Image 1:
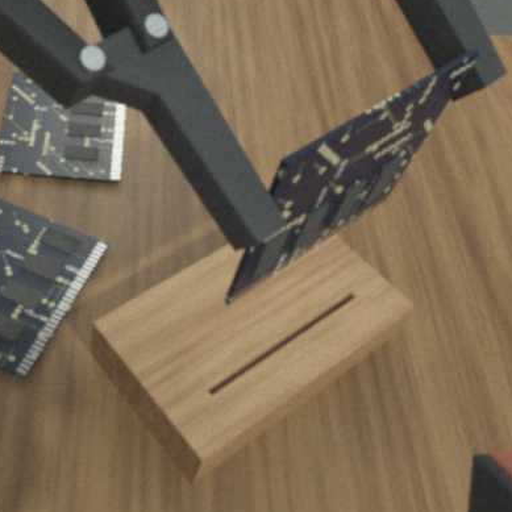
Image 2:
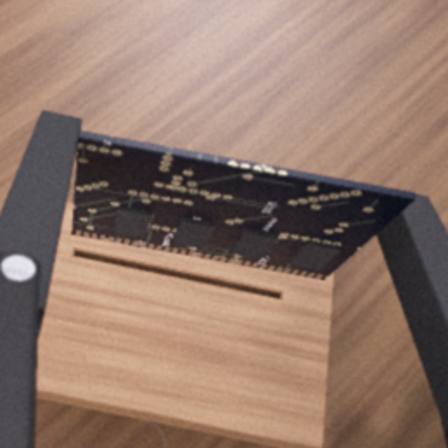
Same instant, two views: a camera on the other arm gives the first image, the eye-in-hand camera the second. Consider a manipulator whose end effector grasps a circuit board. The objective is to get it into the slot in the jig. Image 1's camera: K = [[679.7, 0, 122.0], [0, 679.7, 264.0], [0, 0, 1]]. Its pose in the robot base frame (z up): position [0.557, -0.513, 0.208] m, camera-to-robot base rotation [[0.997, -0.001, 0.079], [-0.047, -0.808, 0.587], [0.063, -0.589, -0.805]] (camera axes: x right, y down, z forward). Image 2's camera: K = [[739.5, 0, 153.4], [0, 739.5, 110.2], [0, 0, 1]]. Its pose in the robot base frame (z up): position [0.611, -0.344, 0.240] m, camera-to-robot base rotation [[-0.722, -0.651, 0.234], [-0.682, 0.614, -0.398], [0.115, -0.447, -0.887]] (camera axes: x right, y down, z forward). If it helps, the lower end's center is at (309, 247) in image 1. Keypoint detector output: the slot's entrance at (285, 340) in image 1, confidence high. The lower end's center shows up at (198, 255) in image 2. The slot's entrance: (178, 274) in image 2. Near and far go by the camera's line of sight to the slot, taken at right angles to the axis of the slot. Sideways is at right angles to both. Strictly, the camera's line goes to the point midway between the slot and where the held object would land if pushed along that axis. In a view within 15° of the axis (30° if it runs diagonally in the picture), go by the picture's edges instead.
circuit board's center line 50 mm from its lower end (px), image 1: (383, 112)
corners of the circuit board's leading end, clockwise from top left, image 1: (226, 299), (379, 198), (383, 202), (230, 304)
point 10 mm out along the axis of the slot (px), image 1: (294, 323)
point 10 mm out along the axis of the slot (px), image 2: (183, 265)
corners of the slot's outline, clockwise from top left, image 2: (77, 249), (279, 291), (279, 298), (75, 255)
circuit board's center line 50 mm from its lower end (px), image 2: (244, 172)
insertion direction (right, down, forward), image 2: [-0.11, 0.45, 0.89]
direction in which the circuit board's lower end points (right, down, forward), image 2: [-0.12, 0.48, 0.87]
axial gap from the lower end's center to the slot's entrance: 42.0 mm
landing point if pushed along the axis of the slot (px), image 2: (174, 293)
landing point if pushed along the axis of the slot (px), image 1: (273, 326)
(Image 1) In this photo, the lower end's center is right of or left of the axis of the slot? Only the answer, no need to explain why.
left
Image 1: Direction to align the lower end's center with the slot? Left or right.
right
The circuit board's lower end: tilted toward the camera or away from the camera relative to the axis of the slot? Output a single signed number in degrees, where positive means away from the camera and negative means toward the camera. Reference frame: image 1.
1
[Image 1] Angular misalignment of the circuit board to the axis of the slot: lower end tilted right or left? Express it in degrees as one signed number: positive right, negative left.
-2
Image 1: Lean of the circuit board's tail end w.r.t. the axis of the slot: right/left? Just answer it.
right
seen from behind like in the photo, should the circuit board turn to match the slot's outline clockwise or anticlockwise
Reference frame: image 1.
clockwise
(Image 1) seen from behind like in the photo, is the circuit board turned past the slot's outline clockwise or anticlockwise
anticlockwise
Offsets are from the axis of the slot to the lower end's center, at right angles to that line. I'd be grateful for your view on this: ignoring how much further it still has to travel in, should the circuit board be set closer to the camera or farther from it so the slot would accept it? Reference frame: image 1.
closer
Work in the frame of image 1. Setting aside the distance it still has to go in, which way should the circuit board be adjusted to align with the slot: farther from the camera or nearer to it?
Nearer
